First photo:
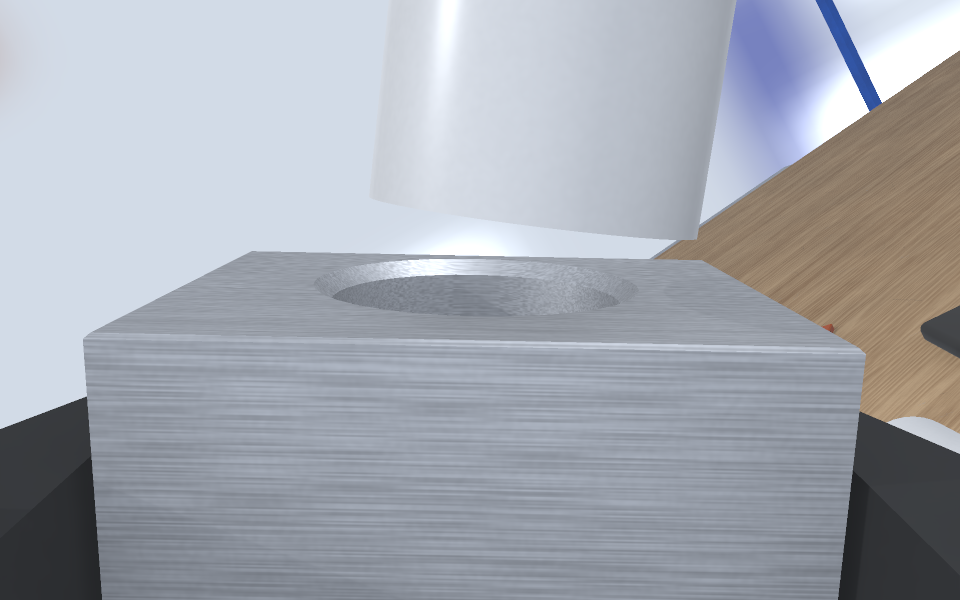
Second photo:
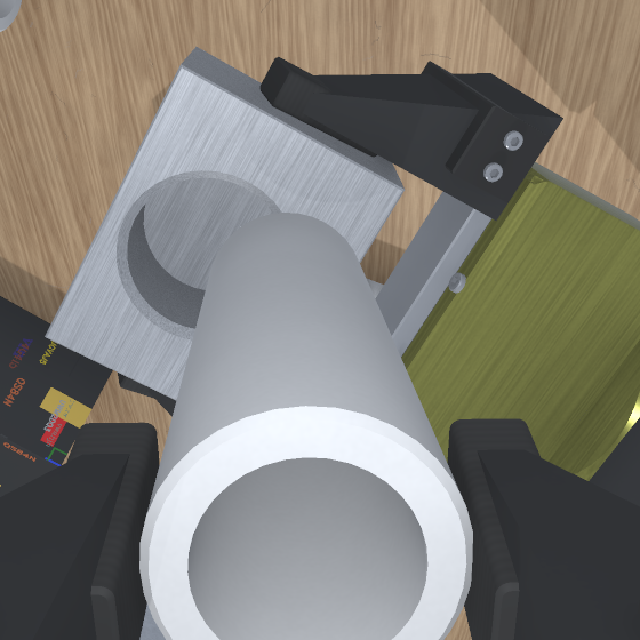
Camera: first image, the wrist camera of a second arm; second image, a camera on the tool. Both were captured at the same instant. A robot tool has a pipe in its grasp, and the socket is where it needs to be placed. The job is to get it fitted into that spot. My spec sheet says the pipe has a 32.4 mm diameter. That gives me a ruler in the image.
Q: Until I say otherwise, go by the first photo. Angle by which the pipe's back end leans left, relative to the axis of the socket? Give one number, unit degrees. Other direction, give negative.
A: -5.8
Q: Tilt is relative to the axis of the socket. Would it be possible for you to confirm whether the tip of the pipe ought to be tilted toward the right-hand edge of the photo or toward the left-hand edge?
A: It ought to be tilted toward the right-hand edge.
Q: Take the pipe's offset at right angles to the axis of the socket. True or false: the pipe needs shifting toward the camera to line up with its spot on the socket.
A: False
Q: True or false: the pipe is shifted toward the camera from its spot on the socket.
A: True
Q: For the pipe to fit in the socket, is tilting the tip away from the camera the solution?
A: Yes
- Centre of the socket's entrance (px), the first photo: x=476, y=282
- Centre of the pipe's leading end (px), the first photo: x=531, y=215
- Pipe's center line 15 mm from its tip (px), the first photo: x=552, y=61
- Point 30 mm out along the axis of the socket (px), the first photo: x=481, y=24
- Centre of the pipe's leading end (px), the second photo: x=286, y=289
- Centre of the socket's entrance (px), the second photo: x=206, y=259
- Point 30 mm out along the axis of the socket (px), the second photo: x=193, y=309
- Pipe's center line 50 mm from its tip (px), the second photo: x=292, y=365
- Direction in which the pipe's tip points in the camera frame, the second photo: [-0.03, -0.27, 0.96]
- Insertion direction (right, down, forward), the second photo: [-0.01, -0.37, 0.93]
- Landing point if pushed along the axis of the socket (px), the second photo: x=286, y=274
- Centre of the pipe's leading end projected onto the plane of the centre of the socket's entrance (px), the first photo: x=528, y=311
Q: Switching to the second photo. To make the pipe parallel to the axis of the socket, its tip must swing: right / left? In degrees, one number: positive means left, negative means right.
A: -0.3
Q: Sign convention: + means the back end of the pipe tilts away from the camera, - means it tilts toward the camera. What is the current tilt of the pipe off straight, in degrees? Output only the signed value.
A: -6.2
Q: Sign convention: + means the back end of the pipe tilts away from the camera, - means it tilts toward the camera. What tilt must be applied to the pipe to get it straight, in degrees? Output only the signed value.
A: +6.2
